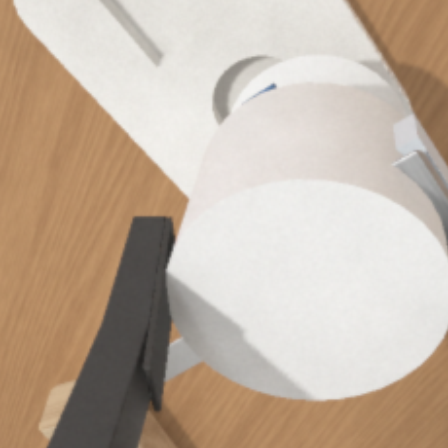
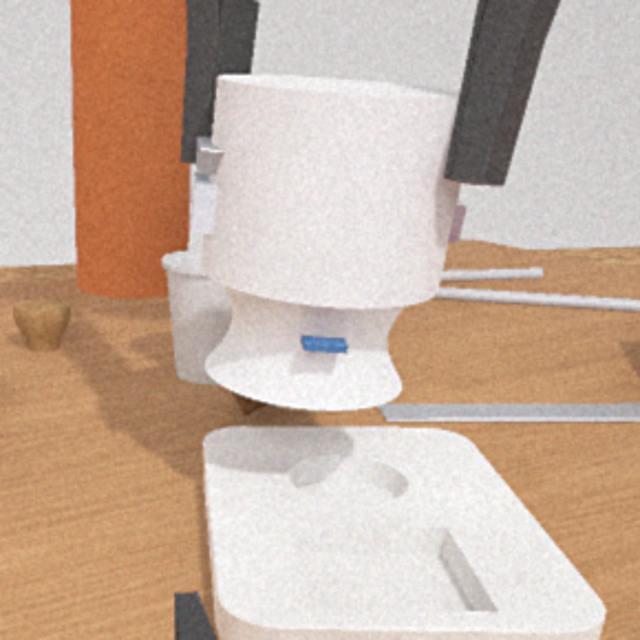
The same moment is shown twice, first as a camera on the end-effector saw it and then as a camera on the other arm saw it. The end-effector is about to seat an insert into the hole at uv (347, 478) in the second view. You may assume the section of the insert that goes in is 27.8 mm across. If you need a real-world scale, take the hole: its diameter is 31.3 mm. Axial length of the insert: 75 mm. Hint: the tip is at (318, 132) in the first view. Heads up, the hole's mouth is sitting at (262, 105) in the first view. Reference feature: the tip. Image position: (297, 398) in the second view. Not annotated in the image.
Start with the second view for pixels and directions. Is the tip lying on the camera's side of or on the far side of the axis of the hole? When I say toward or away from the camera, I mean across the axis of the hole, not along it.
Far side
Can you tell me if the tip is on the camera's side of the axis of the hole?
No
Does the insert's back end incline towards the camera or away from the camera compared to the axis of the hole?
Towards
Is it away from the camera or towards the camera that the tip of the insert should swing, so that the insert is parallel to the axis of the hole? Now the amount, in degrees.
Towards, 2°
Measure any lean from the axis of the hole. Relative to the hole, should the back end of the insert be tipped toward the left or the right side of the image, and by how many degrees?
Toward the left side, 4 degrees
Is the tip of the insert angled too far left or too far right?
Too far left
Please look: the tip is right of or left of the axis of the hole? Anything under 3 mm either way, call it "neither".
Left
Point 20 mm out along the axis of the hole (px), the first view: (261, 135)
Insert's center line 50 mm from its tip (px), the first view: (312, 232)
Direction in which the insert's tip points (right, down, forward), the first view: [0.08, -0.62, 0.78]
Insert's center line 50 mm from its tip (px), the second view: (328, 202)
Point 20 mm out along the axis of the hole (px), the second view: (355, 406)
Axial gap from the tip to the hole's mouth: 19.0 mm
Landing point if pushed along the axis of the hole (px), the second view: (292, 464)
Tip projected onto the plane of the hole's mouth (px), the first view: (314, 104)
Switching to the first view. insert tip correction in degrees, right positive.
-5
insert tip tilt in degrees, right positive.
5
